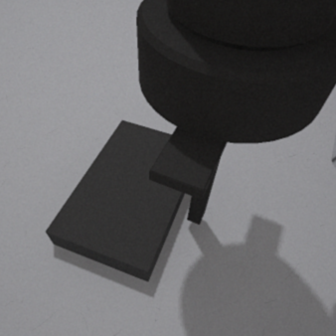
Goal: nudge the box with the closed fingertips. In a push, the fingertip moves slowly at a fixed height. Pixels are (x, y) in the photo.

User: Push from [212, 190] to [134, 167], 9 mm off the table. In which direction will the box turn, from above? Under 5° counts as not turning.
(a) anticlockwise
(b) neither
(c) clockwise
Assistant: a
